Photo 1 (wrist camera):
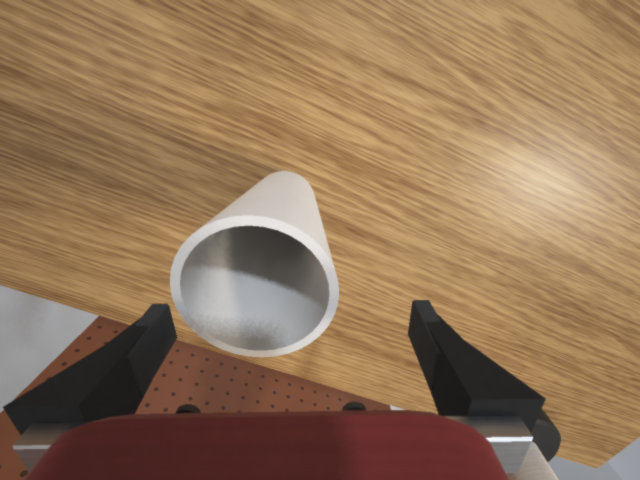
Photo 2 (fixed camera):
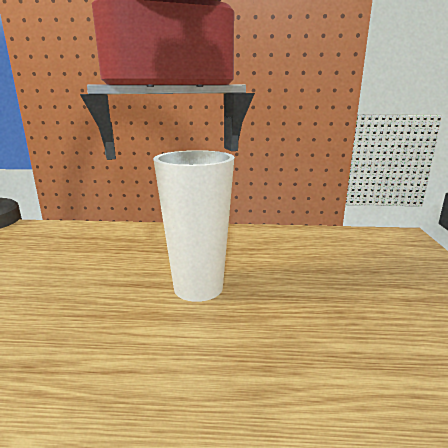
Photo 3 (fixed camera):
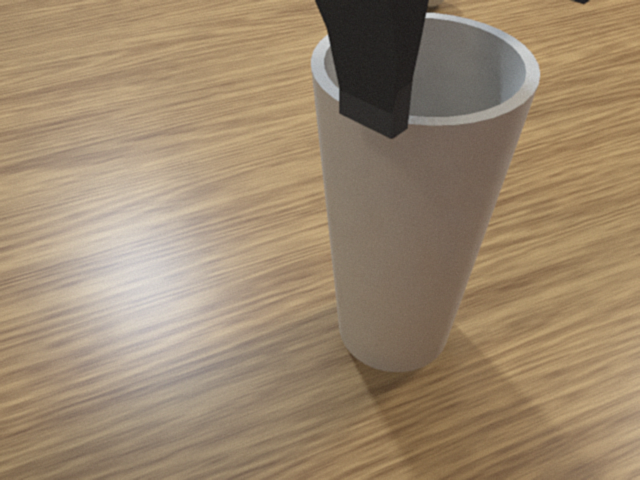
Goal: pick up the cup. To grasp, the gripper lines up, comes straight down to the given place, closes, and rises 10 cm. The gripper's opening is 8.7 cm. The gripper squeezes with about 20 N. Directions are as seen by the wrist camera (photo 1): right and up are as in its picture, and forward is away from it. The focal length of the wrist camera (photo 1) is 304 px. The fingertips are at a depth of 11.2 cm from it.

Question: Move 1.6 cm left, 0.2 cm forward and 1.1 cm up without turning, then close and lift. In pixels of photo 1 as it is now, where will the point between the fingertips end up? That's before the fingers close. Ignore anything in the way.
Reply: (249, 288)

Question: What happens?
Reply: It's held firmly, and lifts cleanly.

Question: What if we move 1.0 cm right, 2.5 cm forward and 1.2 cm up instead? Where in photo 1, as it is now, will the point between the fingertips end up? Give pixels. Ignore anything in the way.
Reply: (319, 277)

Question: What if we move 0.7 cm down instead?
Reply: (291, 338)

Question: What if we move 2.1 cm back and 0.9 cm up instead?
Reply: (285, 306)

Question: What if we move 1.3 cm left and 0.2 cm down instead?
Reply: (255, 324)
